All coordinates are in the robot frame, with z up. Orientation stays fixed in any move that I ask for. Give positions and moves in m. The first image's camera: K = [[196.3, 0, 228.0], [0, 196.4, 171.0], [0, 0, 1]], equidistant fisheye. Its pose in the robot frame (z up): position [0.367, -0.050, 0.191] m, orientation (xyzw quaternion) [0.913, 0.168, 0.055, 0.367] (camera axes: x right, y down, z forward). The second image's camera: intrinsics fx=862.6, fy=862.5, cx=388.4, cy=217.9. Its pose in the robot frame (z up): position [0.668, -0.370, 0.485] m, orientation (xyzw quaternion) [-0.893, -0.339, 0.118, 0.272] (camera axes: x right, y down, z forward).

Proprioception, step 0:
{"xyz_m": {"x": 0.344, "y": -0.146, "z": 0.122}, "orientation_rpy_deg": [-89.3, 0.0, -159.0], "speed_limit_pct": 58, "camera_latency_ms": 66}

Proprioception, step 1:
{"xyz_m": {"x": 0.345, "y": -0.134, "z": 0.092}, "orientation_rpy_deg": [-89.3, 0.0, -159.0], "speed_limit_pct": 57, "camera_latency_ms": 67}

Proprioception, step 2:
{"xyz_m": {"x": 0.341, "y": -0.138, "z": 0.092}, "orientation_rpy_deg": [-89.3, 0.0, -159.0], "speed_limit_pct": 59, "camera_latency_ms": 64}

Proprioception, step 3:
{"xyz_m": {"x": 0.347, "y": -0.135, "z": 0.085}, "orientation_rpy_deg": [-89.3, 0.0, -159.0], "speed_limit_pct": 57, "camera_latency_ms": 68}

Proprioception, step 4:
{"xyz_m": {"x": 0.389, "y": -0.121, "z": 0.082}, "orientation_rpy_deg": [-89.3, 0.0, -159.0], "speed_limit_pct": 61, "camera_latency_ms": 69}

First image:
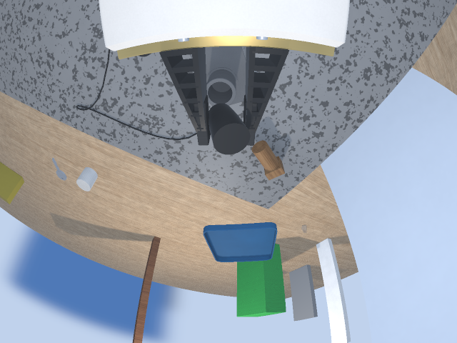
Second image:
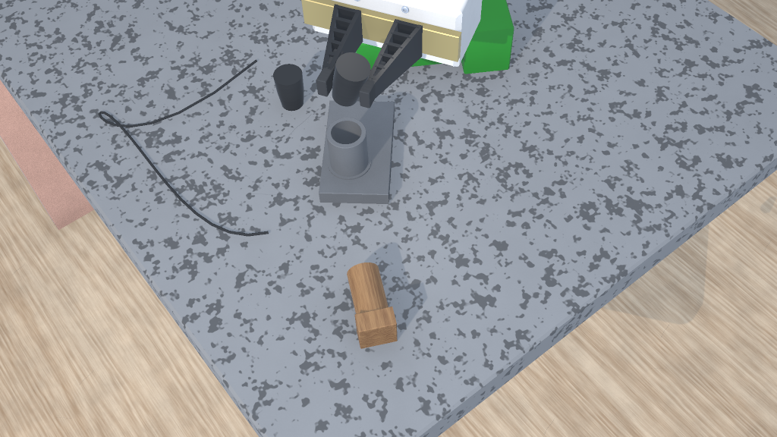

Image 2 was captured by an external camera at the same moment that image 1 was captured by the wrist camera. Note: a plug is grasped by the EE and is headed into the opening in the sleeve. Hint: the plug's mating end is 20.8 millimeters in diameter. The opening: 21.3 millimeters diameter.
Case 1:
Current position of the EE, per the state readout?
{"x": 0.389, "y": -0.121, "z": 0.082}
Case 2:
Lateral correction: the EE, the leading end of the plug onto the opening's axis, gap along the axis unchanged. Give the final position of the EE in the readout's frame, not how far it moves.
{"x": 0.386, "y": -0.121, "z": 0.082}
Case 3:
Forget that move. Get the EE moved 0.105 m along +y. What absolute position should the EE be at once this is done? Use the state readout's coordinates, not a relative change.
{"x": 0.389, "y": -0.016, "z": 0.082}
